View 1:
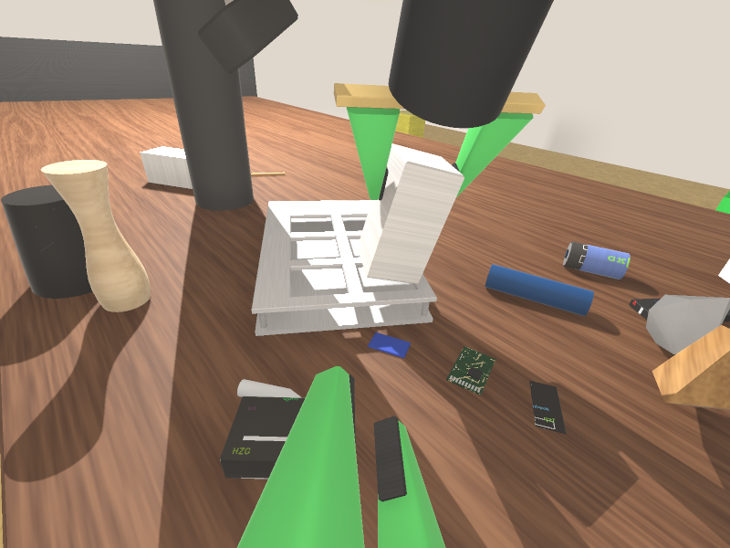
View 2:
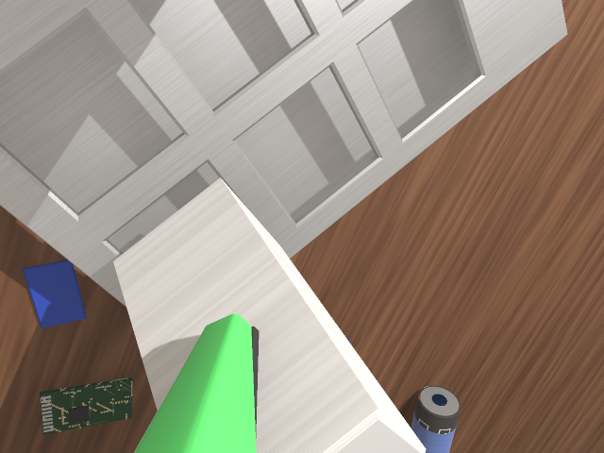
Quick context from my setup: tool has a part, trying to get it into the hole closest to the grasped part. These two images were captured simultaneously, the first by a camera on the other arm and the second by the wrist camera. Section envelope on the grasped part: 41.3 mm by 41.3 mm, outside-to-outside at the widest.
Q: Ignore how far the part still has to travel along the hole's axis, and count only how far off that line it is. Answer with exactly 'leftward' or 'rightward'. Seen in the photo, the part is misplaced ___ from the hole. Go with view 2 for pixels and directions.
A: rightward
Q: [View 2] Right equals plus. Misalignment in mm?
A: 1.2 mm
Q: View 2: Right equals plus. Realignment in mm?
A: -1.2 mm
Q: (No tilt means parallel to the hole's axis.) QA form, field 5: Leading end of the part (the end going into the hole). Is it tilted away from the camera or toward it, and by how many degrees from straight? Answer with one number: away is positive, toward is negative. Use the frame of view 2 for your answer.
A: -13.2°
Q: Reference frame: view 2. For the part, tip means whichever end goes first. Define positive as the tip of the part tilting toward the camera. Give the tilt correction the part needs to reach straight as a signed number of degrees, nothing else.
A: -13.2
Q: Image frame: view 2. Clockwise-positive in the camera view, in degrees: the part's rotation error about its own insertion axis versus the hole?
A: -1.5°
